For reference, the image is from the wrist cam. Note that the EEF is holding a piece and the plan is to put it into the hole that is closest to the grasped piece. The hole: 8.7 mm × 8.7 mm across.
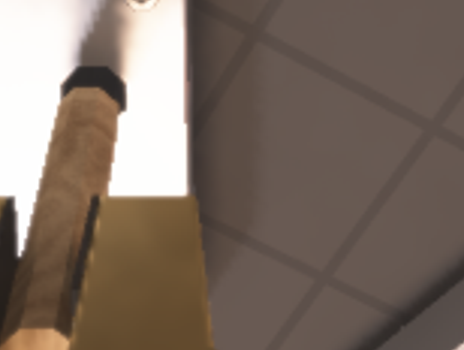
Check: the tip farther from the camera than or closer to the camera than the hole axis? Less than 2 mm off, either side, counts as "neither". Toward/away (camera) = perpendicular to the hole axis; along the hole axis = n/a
neither
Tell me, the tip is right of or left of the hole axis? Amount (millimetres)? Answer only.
0 mm
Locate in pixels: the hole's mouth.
x=93, y=96
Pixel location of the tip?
x=88, y=115
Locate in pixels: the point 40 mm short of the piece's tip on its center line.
x=53, y=295
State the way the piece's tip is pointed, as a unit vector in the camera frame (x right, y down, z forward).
[0.00, -0.49, 0.87]
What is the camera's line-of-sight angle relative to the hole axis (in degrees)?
26 degrees
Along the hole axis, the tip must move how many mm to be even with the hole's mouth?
5 mm
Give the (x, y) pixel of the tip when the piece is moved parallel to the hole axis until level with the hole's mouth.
x=92, y=97
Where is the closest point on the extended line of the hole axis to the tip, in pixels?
x=90, y=114
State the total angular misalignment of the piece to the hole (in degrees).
0 degrees
